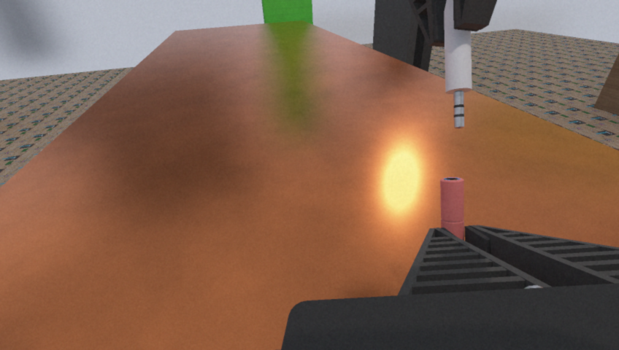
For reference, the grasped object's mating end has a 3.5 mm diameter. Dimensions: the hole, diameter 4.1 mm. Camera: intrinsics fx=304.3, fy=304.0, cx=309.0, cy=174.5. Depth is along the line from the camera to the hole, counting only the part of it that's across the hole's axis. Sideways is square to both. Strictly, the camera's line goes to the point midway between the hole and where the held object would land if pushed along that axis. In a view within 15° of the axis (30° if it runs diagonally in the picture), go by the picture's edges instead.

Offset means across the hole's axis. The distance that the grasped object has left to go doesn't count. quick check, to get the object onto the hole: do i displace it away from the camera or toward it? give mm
toward the camera, 6 mm
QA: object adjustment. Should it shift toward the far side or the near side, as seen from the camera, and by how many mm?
Near side, 6 mm
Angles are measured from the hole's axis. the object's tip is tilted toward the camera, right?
yes
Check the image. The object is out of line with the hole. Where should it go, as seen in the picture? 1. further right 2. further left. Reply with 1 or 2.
2
